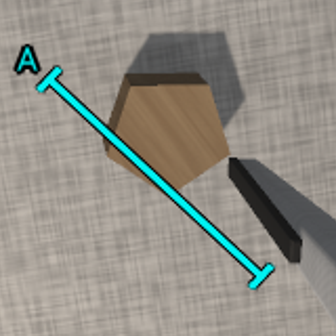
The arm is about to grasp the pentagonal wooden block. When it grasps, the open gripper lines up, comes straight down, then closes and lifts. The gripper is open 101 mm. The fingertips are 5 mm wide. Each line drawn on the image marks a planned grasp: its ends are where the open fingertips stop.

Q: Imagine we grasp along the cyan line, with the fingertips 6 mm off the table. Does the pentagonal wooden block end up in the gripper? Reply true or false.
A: false
